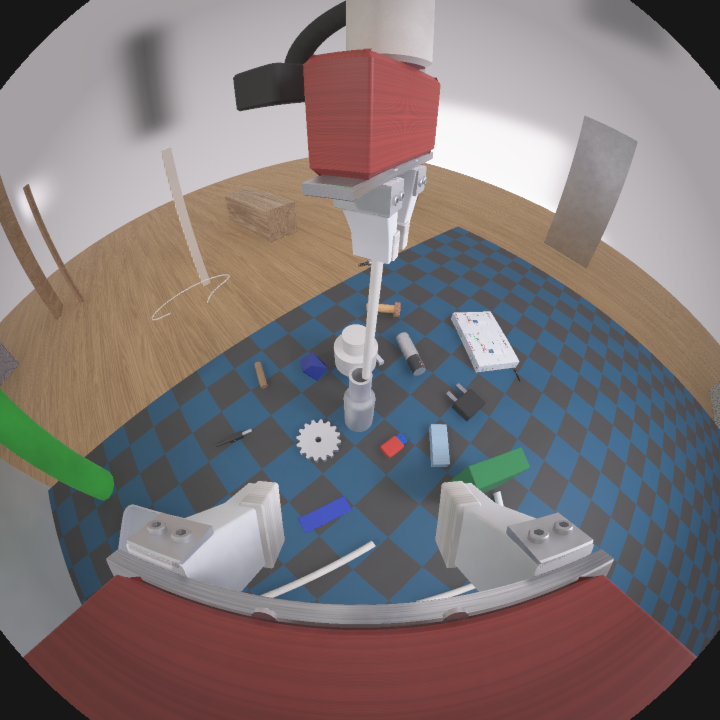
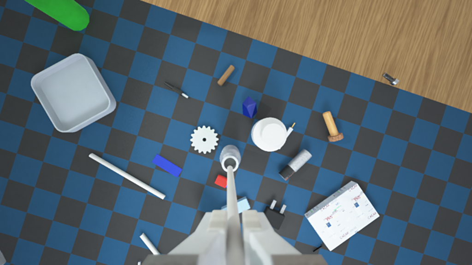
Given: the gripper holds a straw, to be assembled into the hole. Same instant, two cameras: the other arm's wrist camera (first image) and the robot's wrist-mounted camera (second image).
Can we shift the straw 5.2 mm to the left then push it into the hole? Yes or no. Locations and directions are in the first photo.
Yes. It's already straight, so go ahead.
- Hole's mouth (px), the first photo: (360, 375)
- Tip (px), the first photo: (365, 376)
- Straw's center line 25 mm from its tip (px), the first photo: (367, 360)
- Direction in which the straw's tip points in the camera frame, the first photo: [-0.05, 0.63, 0.77]
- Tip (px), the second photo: (229, 168)
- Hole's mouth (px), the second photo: (230, 164)
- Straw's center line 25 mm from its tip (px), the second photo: (230, 173)
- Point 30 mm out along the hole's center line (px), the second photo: (229, 169)
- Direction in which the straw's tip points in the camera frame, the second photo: [-0.05, -0.02, 1.00]
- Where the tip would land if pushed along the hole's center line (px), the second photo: (229, 168)
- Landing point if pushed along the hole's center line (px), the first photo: (365, 377)

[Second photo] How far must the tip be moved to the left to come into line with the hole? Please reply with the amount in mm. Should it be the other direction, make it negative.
-0.2

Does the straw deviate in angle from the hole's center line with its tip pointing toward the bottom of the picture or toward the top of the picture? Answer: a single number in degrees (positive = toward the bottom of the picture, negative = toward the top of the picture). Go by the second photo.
-1
